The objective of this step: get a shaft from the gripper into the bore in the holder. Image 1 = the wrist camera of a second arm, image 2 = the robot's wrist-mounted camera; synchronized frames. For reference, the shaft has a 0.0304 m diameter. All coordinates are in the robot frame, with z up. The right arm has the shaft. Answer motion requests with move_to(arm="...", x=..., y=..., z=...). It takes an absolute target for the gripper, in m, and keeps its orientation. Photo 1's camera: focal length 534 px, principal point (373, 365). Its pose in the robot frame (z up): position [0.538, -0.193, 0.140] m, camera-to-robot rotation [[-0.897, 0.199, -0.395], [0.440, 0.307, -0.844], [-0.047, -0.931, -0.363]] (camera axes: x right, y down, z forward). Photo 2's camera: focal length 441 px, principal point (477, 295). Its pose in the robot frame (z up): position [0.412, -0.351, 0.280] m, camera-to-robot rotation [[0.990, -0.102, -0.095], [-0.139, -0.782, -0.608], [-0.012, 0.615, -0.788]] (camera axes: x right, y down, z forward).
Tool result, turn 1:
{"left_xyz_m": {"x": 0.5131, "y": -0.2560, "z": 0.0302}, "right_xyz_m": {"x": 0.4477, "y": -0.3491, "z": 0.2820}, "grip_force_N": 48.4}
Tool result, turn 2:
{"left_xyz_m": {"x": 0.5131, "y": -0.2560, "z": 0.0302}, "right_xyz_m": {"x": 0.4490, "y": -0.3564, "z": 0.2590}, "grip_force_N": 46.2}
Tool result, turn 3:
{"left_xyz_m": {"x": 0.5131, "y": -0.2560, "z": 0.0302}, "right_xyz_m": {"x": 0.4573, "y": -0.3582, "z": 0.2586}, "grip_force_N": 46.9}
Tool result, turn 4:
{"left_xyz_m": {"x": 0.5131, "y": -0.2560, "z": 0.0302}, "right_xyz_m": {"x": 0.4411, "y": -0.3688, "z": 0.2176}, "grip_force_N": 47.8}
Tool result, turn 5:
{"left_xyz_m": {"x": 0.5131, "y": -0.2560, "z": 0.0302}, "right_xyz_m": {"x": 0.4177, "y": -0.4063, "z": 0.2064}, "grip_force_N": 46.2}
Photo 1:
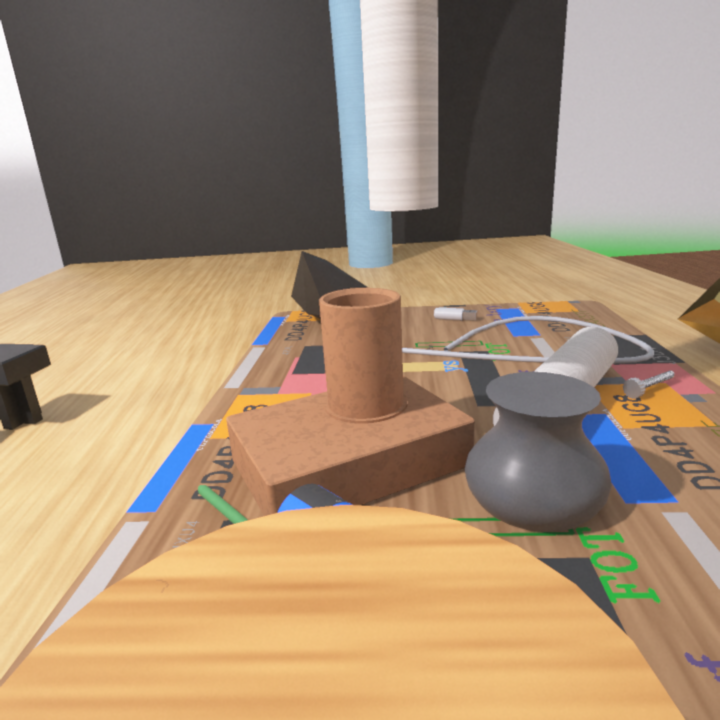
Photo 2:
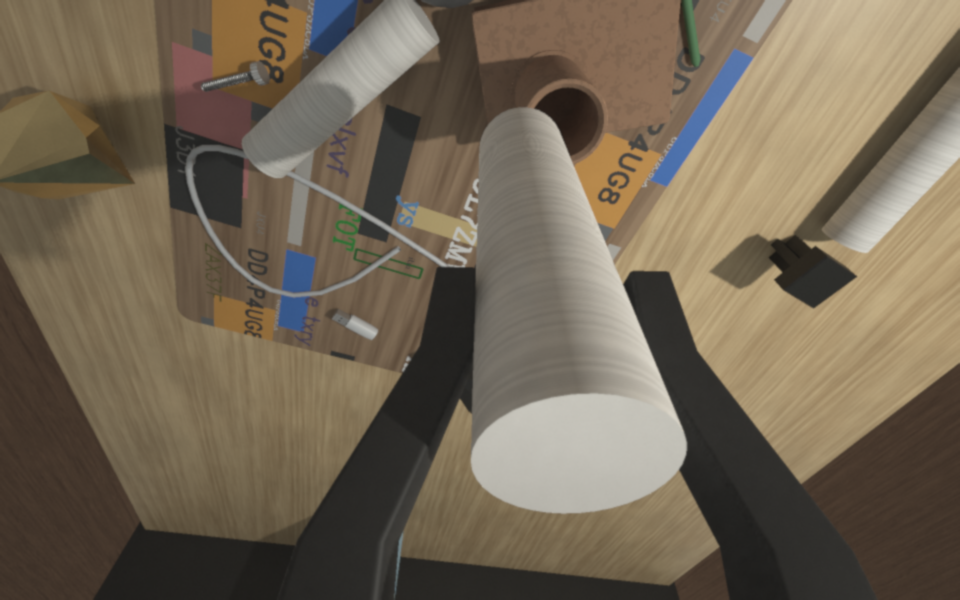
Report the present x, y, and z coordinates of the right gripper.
{"x": 0.4177, "y": -0.4063, "z": 0.2064}

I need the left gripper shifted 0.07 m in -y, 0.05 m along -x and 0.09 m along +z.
move_to(arm="left", x=0.4631, y=-0.3260, z=0.1202)

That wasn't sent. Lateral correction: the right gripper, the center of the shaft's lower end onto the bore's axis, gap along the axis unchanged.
move_to(arm="right", x=0.4391, y=-0.4122, z=0.2064)
